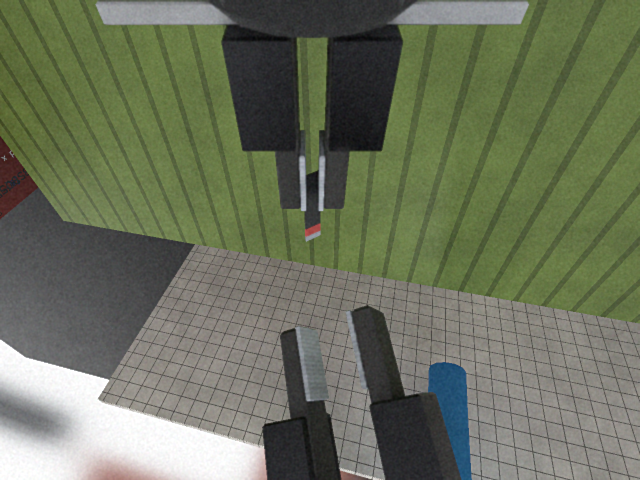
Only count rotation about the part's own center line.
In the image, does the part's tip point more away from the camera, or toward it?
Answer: Away
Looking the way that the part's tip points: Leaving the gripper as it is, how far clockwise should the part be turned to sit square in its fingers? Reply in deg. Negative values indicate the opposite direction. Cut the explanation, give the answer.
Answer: 29
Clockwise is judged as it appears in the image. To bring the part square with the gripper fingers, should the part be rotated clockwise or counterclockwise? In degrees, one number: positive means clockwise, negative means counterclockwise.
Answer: 29
